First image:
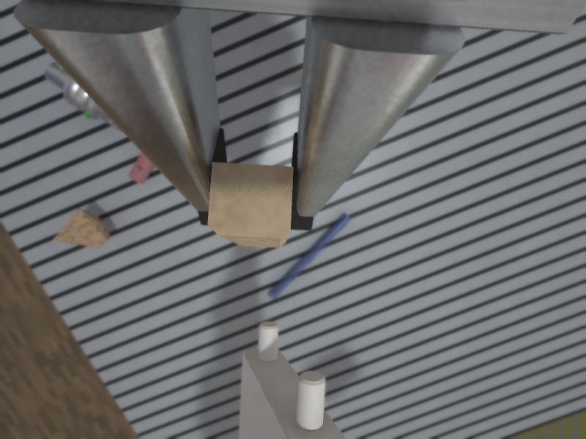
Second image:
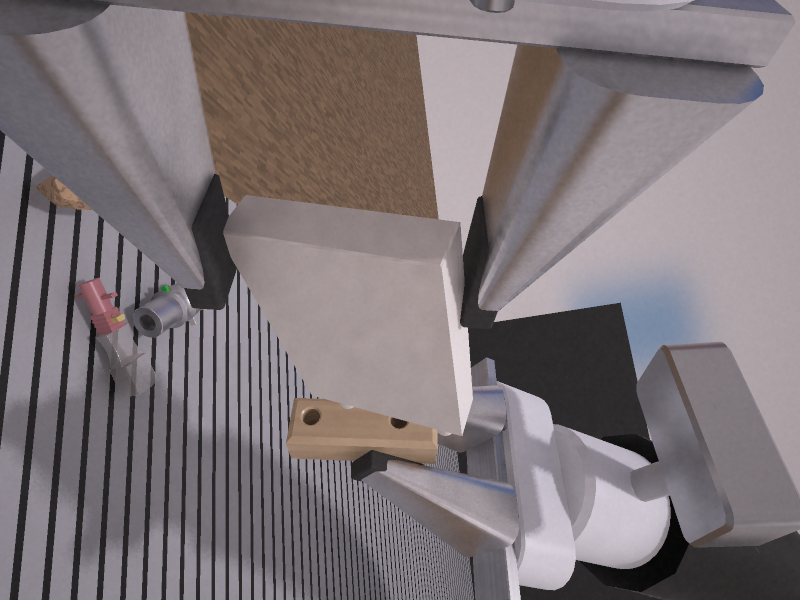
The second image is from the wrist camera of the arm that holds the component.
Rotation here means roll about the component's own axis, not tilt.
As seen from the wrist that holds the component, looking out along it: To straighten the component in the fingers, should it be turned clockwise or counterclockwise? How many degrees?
18.3° counterclockwise

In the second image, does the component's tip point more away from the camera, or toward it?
Away

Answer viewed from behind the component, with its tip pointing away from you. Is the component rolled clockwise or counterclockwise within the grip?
Clockwise

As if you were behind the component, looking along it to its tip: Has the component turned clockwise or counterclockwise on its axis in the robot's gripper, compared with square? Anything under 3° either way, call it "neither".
Clockwise
